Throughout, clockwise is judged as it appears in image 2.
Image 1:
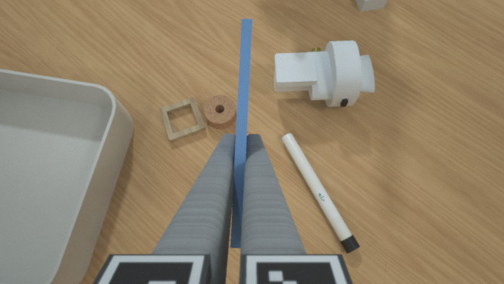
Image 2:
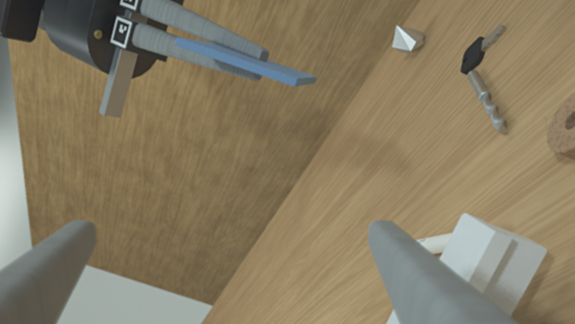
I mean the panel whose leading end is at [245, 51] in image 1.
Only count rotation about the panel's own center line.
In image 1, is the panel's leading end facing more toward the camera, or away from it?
away
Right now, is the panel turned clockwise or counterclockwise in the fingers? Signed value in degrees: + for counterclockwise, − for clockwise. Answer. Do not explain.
2
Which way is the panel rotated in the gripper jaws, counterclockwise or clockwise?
counterclockwise
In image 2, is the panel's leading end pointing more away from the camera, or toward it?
toward
